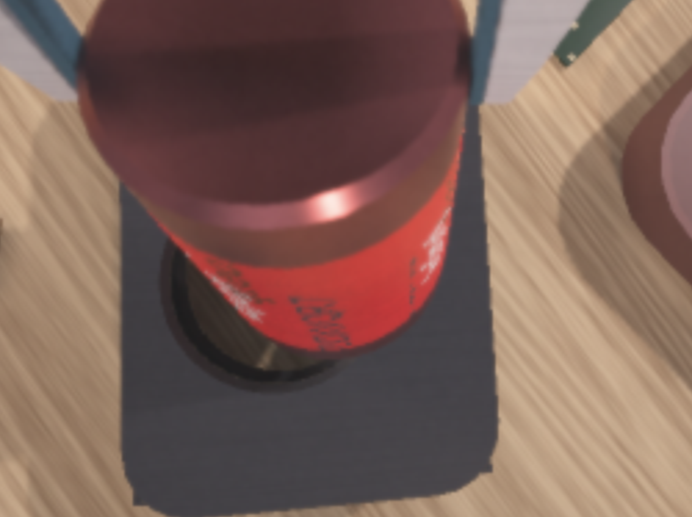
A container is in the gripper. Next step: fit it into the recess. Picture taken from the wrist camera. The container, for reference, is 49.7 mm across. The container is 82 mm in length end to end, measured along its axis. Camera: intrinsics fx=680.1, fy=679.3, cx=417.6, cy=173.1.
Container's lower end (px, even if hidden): (336, 252)
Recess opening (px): (277, 276)
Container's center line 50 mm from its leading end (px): (308, 154)
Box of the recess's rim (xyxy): [168, 171, 383, 384]
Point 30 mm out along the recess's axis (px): (264, 281)
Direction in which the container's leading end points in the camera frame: [-0.01, 0.43, 0.90]
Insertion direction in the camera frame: [-0.11, 0.11, 0.99]

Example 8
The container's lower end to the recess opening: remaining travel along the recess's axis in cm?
Can't tell exactly from nearly end-on: about 0 to 1.3 cm. A look from the side would settle it.
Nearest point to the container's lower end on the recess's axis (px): (274, 277)
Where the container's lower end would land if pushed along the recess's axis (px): (337, 252)

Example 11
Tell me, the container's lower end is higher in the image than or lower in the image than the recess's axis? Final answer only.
Higher

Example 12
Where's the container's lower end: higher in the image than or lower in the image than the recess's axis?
Higher

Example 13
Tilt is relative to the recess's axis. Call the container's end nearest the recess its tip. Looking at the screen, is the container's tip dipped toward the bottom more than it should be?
Yes

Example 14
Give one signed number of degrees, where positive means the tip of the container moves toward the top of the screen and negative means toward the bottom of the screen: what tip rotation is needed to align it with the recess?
19.1

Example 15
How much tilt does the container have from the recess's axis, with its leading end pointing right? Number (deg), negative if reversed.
5.5

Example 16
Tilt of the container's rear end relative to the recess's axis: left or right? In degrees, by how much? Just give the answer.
Left, 5.5°

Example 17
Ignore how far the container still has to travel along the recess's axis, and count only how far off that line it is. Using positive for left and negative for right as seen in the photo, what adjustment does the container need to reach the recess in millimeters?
+14 mm

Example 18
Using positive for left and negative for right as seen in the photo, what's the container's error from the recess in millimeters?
-14 mm
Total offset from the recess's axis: 1.5 cm
